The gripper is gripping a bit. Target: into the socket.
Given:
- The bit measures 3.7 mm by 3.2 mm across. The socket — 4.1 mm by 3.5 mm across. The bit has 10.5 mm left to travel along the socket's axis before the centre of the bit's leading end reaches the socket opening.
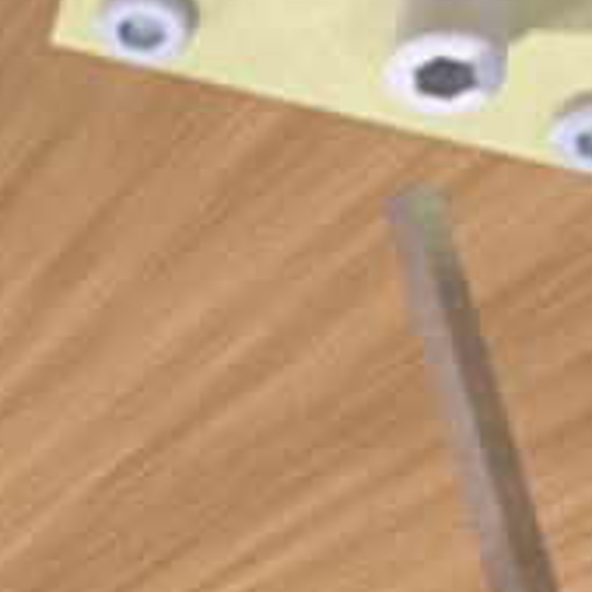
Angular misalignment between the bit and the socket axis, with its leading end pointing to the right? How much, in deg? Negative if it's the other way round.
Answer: -17

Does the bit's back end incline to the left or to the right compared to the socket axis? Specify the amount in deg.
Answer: 17° right

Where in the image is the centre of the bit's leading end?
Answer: [411, 201]

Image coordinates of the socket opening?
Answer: [444, 78]

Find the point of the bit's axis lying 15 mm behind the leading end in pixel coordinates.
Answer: [470, 404]

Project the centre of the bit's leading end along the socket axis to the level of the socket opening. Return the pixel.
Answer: [429, 74]
